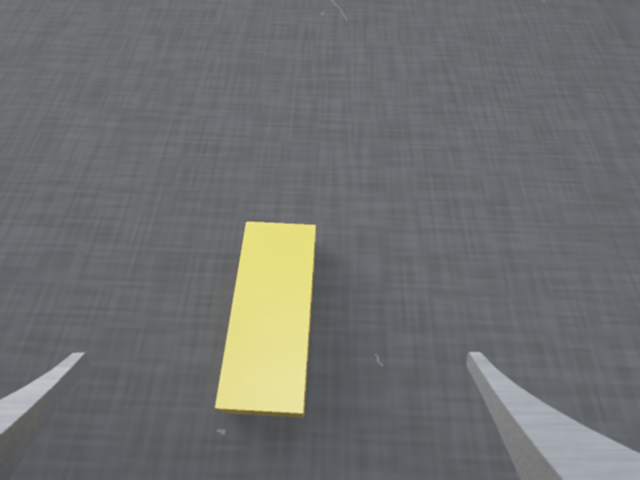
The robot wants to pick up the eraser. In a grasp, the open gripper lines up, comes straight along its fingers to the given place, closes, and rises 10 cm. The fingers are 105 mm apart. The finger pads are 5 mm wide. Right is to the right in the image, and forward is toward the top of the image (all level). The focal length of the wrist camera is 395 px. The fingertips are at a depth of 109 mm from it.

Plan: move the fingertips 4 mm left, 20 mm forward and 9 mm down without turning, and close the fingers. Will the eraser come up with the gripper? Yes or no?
Yes
